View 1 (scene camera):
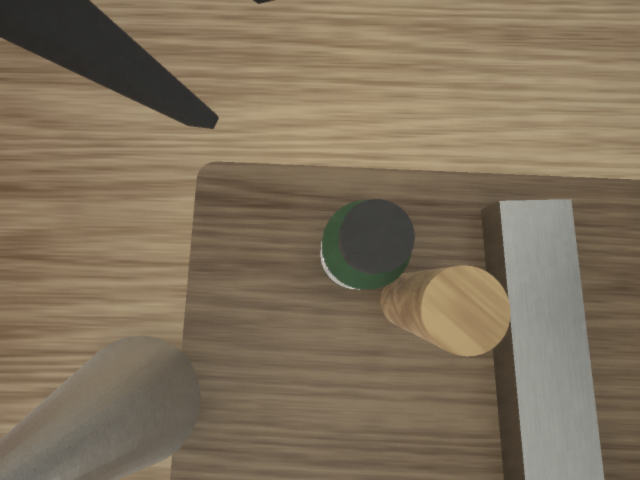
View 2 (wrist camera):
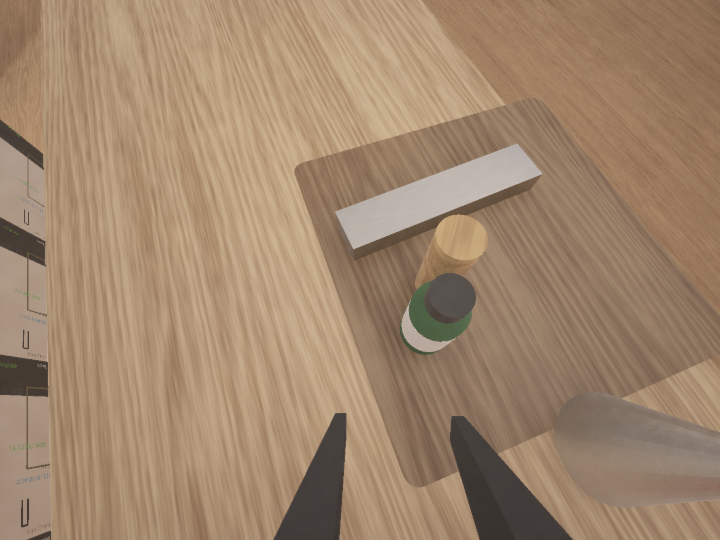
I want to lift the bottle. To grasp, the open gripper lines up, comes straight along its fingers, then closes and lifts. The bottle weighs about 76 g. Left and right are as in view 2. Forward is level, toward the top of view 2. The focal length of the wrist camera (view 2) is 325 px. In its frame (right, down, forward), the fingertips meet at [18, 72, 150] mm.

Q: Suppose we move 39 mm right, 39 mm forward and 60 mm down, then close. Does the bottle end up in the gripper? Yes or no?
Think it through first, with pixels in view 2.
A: Open fingertips: [408, 357] and [478, 359]
Their height above the table: 50 mm
Way in: clear.
Between the pads: nothing. They close 5 mm to the side of it.
Answer: No

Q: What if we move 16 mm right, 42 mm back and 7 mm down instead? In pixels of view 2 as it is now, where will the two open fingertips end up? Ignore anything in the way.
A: [382, 530] and [494, 533]

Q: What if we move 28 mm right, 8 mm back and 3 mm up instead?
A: [409, 443] and [518, 446]

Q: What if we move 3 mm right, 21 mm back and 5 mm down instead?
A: [353, 476] and [459, 479]

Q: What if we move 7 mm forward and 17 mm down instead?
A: [347, 407] and [440, 409]

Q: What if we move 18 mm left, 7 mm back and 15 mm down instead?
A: [311, 439] and [408, 442]

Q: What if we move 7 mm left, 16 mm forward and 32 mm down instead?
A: [337, 391] and [421, 393]

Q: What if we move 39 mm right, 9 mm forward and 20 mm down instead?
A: [422, 403] and [513, 405]
